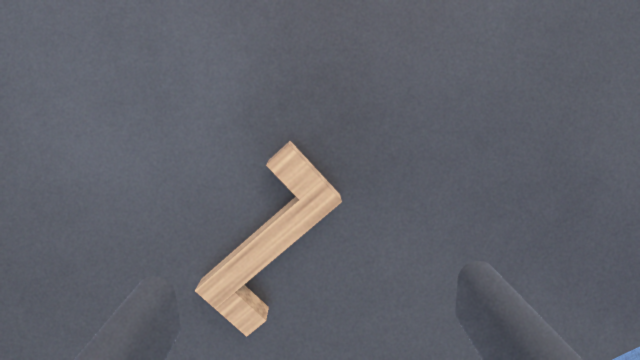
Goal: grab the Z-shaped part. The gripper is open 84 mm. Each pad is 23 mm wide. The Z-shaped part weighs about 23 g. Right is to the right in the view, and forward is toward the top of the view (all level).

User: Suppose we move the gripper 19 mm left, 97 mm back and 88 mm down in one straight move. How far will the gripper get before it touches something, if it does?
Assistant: All the way

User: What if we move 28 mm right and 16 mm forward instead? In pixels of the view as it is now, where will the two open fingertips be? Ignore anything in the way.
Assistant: [268, 257] and [553, 244]

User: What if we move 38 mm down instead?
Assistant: [211, 250] and [419, 241]

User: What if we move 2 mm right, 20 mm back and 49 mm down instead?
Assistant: [227, 280] and [414, 271]

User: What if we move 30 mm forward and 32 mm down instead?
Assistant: [201, 184] and [430, 174]
